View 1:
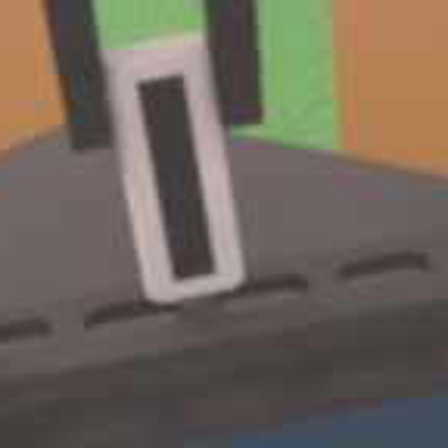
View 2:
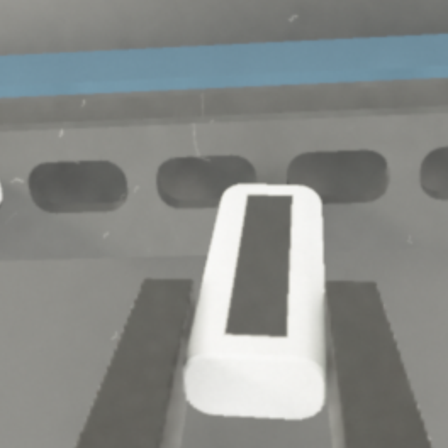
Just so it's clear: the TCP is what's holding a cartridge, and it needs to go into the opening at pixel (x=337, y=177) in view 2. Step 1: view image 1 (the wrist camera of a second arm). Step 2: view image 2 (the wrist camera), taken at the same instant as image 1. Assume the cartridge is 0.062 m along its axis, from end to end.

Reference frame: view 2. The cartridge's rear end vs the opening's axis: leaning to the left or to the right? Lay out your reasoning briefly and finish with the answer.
Tip at [271, 208]
50 mm back along its center line: [258, 340]
If it were straight, that would be at [271, 335]
The difference has a component of 13.4 px to the left
At about 5.42 px/mm, that's 13.4 / 5.42 = 2.5 mm
Its rear end leans asin(2.5 / 50) = 3° that way, so its tip points to the right
Answer: left

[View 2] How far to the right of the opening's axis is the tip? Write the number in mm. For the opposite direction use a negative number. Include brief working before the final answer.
Tip at [271, 208], opening at [337, 177]
Gap along the axis ≈ 7.6 mm
Pushed straight in, it lands at [271, 194]
Its miss has a component of 68.2 px to the left
Scale that way ≈ 3.9 px/mm
Offset = 68.2 / 3.9 = 17.5 mm
Answer: -17.5

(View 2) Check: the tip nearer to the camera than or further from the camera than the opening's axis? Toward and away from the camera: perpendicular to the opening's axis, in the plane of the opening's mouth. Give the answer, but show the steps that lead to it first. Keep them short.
View 2: tip at [271, 208], opening at [337, 177]
View 1: tip at [195, 284], opening at [260, 291]
Let g be the gap along the axis, d the offset away from view 2's camera, and s the offset to the right in view 2
s ≈ -17.5 mm
In view 2 it looks 4.4 mm out along the axis: 0.44 g + 0.89 d + 0.1 s = 4.4
In view 1 it looks 3.4 mm out along the axis: 0.89 g - 0.45 d + 0.11 s = 3.4
Solving: g = 7.6 mm, d = 3.2 mm
Answer: further

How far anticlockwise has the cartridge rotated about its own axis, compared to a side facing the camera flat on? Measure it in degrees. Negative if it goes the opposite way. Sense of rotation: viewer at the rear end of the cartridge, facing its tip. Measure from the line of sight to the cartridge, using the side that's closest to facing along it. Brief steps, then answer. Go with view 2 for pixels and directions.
Across its tip, its midline runs from [224, 207] to [318, 209]
Square to the camera, that would run from [224, 203] to [317, 213]
So it's rolled about 5° anticlockwise
Answer: 5

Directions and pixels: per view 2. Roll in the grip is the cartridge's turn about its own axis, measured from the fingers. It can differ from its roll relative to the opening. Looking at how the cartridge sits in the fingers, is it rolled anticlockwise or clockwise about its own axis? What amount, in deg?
0°
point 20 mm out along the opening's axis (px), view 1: [253, 221]
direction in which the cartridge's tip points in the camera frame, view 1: [0.13, 0.86, 0.49]
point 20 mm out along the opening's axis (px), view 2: [345, 215]
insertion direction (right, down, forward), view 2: [0.04, -0.35, 0.94]
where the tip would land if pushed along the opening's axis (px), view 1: [198, 310]
